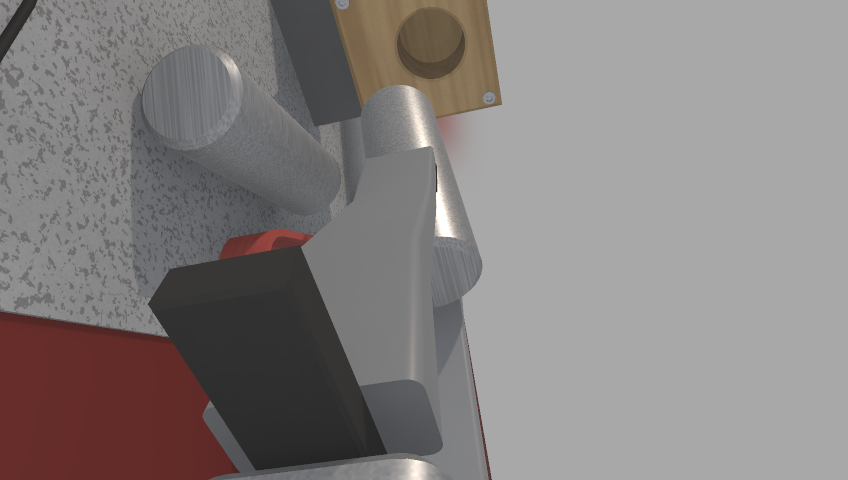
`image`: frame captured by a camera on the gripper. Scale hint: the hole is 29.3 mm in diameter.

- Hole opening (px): (431, 46)
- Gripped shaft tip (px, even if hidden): (396, 116)
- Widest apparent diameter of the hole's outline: 70 px
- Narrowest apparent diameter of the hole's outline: 68 px
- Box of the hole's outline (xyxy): [397, 10, 465, 79]
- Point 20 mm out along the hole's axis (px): (431, 59)
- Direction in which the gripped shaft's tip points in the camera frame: [-0.14, -0.68, 0.72]
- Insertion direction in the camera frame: [0.02, -0.57, 0.82]
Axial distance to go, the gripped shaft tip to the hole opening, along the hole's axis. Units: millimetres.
Unclear when looking along the axis: about 40 to 66 mm. A look from the side would settle it.
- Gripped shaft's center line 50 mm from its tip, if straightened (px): (389, 177)
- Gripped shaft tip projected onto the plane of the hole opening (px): (400, 79)
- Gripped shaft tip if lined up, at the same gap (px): (431, 78)
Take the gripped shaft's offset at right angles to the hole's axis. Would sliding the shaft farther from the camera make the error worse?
Yes
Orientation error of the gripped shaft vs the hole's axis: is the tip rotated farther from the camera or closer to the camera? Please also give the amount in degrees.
Closer, 9°
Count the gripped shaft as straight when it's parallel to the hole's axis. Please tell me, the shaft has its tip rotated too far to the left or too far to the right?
Too far to the left.
